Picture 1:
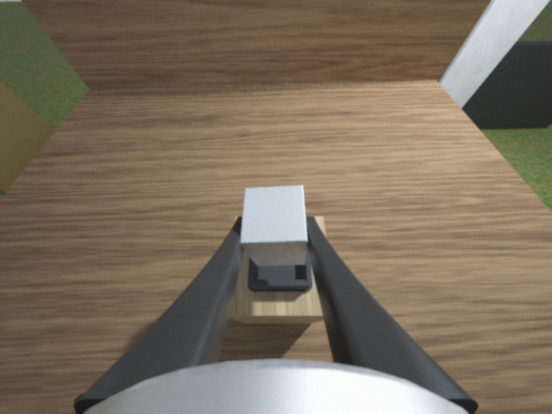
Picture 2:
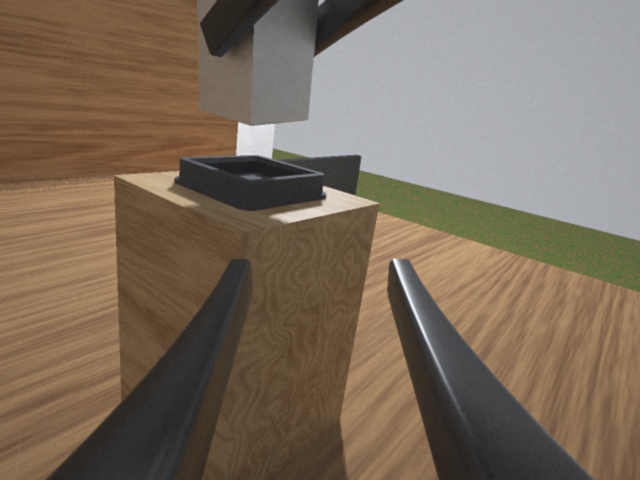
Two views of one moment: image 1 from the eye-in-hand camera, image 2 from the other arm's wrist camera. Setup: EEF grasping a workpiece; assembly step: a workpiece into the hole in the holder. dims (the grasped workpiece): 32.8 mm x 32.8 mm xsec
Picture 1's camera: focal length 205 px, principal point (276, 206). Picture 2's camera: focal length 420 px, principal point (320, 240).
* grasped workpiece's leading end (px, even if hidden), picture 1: (280, 242)
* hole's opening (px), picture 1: (280, 255)
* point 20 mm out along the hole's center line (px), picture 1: (280, 246)
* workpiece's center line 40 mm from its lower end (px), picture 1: (274, 218)
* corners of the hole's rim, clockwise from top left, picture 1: (258, 234), (301, 234), (304, 278), (256, 278)
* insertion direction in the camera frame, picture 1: [0.00, 0.53, 0.85]
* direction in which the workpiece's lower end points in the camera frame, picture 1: [0.10, 0.49, 0.87]
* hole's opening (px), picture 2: (253, 166)
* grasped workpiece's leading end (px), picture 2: (254, 115)
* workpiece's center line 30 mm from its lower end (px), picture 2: (257, 38)
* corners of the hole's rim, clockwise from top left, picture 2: (194, 159), (256, 156), (311, 172), (250, 178)
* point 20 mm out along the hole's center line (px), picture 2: (257, 119)
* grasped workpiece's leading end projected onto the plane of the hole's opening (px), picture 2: (250, 165)
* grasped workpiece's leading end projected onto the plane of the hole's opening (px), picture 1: (279, 252)
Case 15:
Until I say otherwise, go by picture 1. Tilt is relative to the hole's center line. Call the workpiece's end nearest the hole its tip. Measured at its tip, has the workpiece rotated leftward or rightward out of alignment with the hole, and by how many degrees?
Rightward, 5.5°
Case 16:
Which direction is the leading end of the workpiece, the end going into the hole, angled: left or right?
right
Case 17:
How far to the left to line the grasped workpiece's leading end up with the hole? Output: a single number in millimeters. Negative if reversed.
0
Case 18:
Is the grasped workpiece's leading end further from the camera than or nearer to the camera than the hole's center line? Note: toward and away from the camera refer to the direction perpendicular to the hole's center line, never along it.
further
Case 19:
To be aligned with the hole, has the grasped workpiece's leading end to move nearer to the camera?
yes
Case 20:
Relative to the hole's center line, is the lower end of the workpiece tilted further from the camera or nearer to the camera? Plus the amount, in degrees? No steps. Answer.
further, 3.1 degrees
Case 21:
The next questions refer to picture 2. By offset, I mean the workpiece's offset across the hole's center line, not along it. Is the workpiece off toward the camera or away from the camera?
away from the camera
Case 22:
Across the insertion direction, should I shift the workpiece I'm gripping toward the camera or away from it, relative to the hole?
I should shift it toward the camera.
